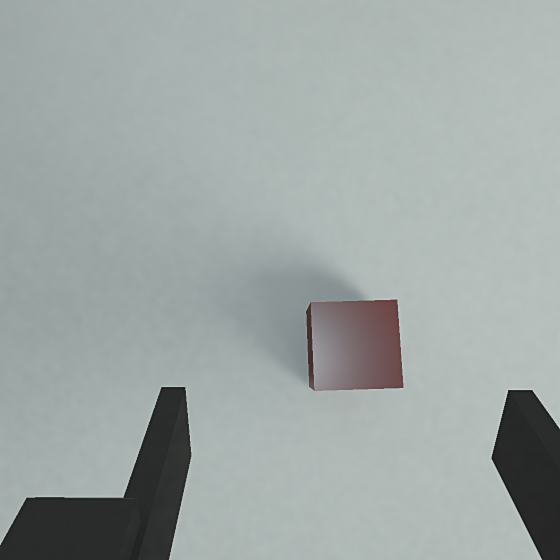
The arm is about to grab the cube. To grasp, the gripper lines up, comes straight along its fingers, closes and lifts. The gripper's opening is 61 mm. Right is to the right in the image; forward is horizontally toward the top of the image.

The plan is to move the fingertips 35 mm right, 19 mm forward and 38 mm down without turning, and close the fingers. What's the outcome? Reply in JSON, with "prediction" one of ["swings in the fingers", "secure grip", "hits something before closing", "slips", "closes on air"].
{"prediction": "hits something before closing"}

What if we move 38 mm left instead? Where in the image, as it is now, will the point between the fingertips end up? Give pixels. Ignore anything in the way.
(151, 422)
